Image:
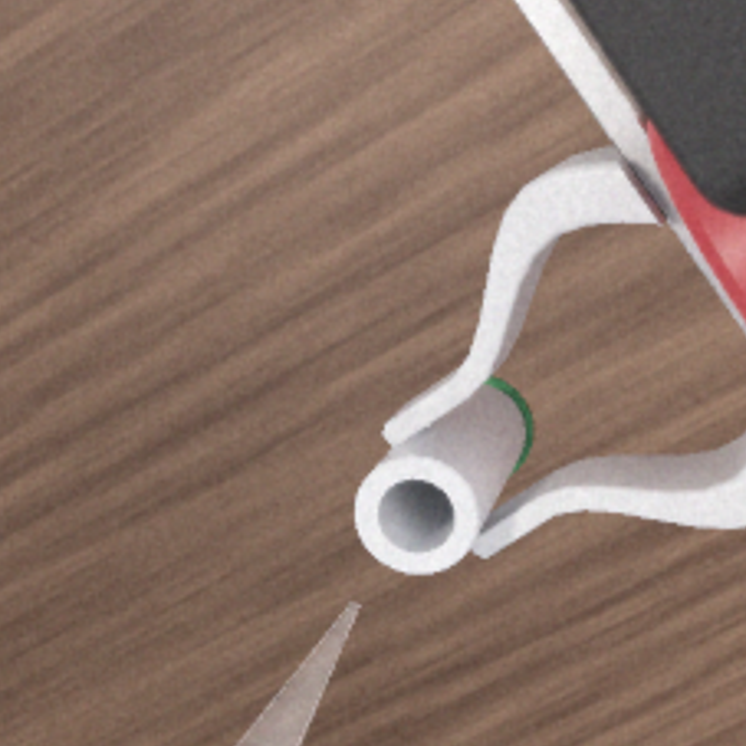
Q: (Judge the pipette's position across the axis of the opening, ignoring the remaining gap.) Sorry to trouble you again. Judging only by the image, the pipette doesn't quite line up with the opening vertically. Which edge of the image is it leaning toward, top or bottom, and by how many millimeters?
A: Top, 1.9 mm
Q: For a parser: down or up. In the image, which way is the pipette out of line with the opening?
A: up
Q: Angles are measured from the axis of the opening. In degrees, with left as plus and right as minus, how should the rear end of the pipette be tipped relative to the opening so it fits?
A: +3°
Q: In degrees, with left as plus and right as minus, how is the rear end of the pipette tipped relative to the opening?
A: -3°
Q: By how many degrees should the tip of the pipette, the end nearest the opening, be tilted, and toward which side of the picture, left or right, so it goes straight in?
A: 3° to the right
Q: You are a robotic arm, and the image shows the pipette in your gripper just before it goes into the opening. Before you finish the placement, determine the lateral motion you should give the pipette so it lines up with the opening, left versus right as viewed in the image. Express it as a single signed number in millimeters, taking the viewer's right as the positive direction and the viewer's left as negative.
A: -1.4 mm
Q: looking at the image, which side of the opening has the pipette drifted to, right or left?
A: right
